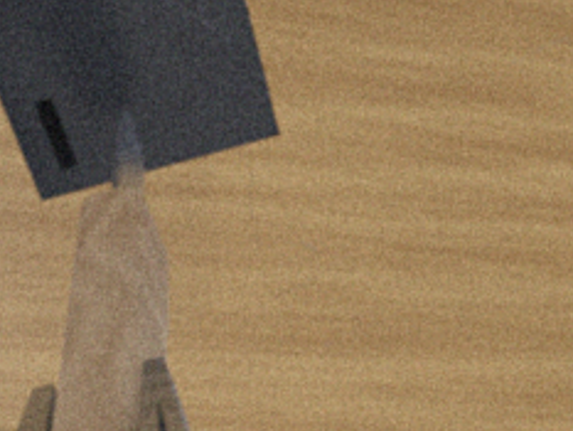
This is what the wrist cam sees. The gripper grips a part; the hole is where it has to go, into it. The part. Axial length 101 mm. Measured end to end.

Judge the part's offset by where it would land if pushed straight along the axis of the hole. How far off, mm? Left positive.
-16 mm
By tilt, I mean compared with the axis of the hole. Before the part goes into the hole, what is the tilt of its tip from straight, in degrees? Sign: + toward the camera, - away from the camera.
+10°
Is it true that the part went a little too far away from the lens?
No
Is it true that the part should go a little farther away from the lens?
Yes
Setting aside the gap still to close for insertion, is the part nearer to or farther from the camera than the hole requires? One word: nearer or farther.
nearer
